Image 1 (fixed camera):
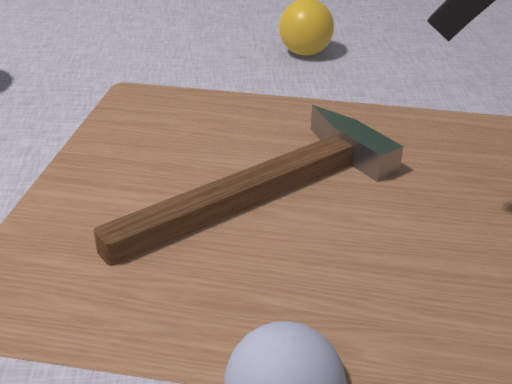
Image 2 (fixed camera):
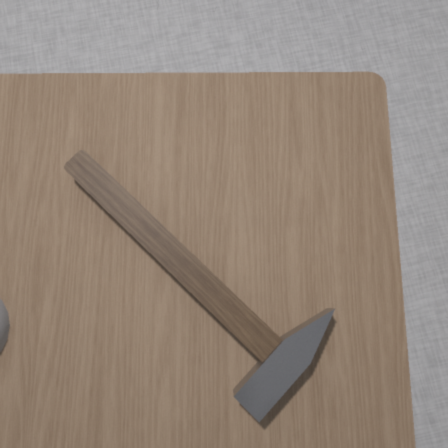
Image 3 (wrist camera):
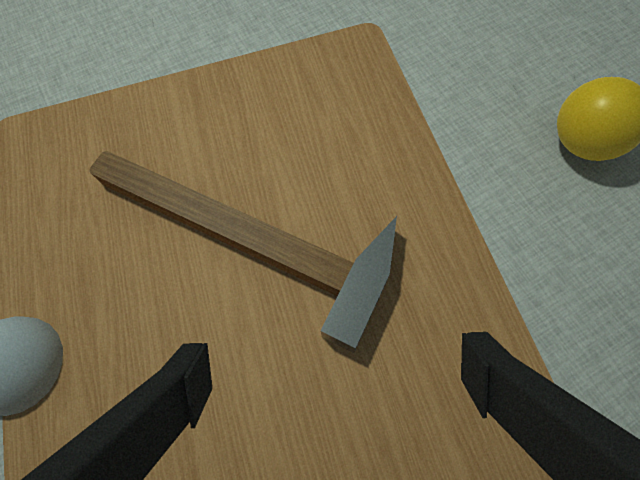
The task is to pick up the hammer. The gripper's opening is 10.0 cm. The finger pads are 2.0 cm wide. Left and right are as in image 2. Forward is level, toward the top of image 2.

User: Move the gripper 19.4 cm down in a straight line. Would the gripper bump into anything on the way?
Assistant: Yes
